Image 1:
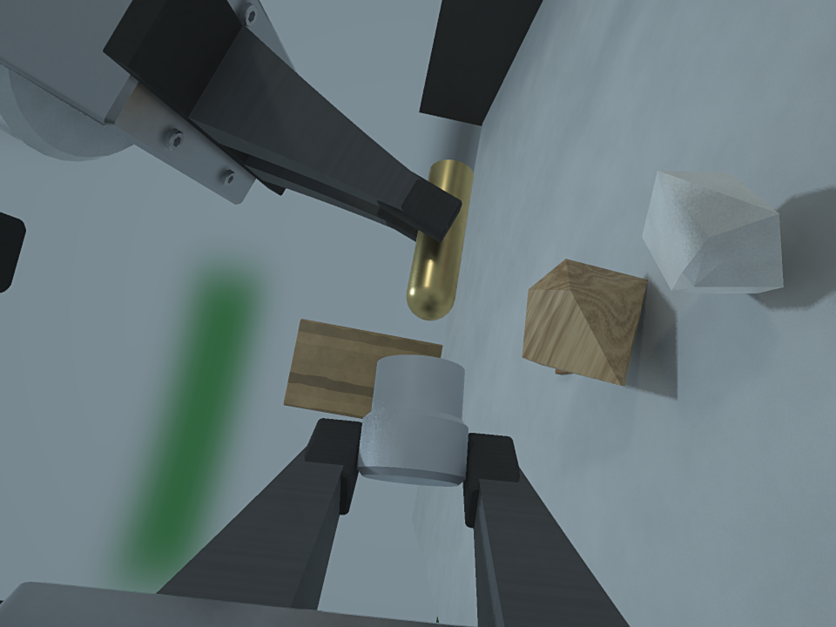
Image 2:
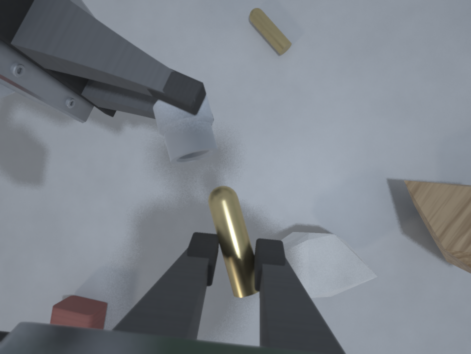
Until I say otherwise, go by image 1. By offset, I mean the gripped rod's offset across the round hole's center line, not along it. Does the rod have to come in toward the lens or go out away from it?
in
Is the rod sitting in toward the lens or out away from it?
out
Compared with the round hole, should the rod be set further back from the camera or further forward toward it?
Further forward
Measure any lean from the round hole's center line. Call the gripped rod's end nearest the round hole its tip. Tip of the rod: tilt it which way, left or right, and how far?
4° to the right
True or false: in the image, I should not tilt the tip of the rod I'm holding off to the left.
True
